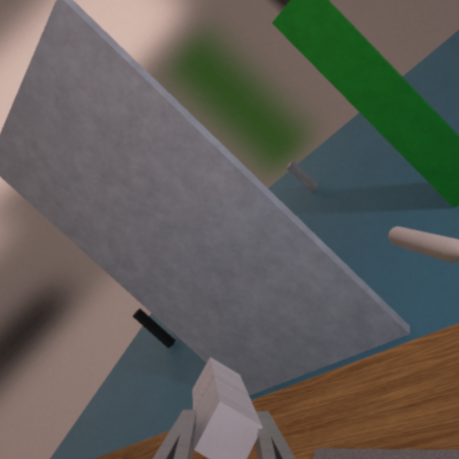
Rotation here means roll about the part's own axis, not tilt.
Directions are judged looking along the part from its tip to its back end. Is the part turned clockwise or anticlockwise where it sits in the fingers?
anticlockwise
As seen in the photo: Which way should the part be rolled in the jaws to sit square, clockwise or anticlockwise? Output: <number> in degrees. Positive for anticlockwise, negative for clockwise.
29
